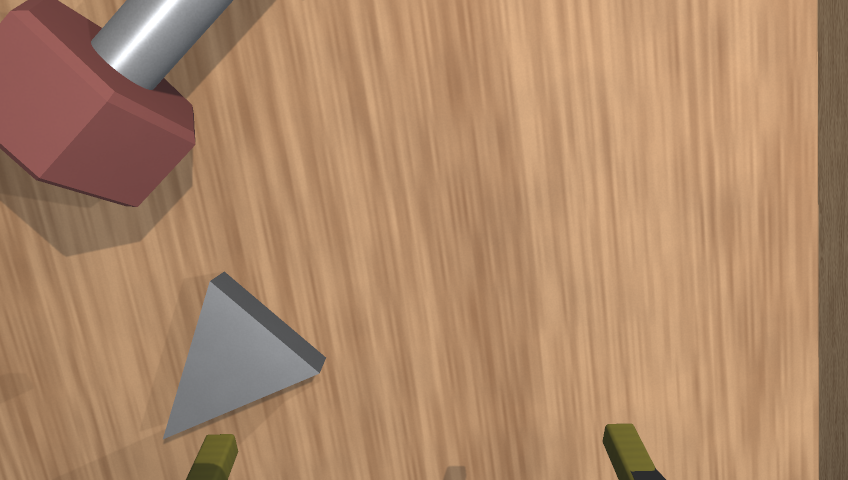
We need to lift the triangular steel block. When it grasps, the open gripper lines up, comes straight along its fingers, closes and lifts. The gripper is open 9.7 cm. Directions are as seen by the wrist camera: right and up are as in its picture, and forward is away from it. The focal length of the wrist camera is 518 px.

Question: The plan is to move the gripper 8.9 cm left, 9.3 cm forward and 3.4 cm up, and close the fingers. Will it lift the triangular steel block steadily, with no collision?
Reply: No

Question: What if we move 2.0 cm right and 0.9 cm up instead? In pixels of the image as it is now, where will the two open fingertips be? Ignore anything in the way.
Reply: [313, 408] and [679, 399]

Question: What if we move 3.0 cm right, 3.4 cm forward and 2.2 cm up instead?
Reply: [365, 336] and [658, 329]

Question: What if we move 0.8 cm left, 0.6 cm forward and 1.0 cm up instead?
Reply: [215, 398] and [566, 389]

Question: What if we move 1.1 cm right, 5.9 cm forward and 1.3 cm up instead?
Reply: [322, 347] and [579, 341]

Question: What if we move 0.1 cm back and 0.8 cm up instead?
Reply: [235, 415] and [603, 405]

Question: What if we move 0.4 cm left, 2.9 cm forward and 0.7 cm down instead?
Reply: [259, 427] and [560, 419]
